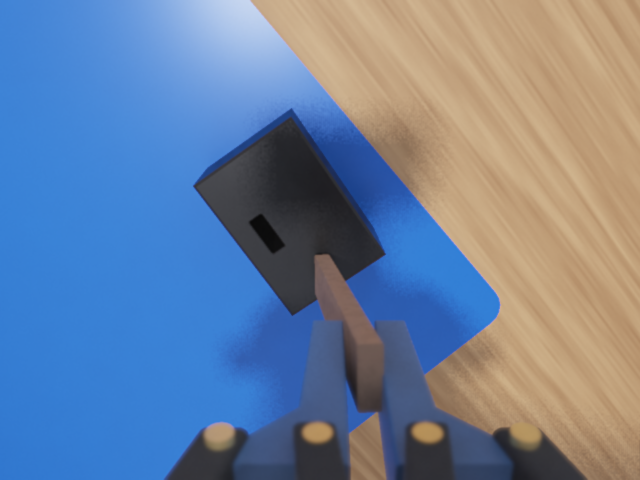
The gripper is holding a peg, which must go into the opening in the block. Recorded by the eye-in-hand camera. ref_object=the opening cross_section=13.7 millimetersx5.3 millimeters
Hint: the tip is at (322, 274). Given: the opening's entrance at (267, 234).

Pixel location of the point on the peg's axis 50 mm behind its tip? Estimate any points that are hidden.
(341, 316)
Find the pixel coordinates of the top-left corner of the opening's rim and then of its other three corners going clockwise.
(248, 222), (261, 213), (285, 246), (272, 254)
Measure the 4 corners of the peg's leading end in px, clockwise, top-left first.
(314, 254), (329, 254), (330, 294), (315, 294)
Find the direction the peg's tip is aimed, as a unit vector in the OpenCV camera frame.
[-0.10, -0.17, 0.98]
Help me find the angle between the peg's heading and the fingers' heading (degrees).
14.3°
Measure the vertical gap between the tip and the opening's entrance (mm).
7 mm
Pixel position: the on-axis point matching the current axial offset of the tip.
(266, 240)
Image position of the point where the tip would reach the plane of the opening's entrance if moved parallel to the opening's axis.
(321, 267)
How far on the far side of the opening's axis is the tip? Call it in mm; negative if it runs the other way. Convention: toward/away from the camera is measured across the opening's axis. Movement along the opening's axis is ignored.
12
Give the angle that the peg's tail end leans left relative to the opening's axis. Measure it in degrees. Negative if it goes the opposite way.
-3.1
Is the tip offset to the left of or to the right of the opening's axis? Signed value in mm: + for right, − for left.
18
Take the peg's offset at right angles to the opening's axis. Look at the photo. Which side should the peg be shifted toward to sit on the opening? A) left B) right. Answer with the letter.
A
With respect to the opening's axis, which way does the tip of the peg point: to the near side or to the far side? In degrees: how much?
Far side, 7.3°
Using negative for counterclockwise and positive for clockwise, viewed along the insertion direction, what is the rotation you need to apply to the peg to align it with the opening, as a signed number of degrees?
-34.2°
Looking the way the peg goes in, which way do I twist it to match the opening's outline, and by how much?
Counterclockwise, 34.2°
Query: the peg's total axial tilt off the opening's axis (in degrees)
7.9°
